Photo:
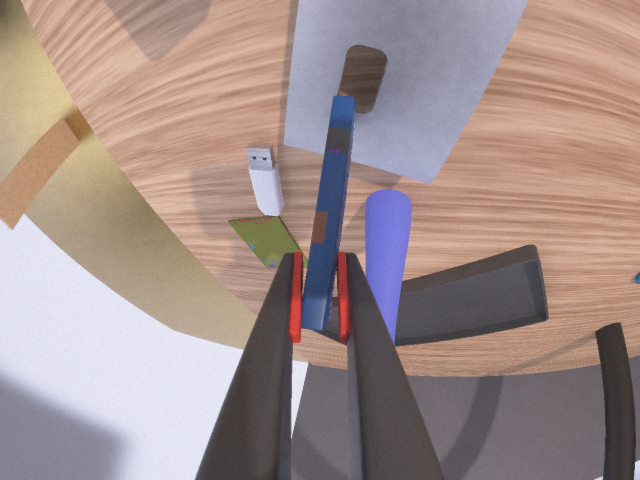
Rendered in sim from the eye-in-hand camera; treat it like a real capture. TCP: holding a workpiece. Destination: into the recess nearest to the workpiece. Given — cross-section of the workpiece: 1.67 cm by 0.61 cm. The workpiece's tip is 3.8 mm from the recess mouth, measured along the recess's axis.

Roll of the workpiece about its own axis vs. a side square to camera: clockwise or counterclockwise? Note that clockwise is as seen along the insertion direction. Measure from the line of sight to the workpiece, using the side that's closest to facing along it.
Counterclockwise
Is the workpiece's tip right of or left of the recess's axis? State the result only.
Left
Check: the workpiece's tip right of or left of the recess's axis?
Left
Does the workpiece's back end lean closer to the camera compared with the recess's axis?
No
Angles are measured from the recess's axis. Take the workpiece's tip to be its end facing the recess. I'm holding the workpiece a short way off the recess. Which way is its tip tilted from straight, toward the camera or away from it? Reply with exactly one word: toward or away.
toward
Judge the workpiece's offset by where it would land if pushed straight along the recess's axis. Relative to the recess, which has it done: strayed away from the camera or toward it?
away
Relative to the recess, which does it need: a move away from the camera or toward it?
toward
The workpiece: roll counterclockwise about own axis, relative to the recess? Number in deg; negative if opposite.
10
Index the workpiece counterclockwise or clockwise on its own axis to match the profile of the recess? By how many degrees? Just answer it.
10 degrees clockwise
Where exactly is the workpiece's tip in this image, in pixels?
[345, 110]
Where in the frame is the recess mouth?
[360, 80]
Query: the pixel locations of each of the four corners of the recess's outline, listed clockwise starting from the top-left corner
[348, 41], [390, 53], [370, 116], [334, 107]
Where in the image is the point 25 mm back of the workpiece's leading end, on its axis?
[334, 186]
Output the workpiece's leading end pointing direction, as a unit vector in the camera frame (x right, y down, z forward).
[0.14, -0.98, 0.12]
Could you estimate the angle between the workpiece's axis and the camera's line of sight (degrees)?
56
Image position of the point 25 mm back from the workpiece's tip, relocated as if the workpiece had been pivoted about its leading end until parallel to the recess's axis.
[331, 159]
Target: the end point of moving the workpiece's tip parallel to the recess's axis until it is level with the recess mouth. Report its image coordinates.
[346, 105]
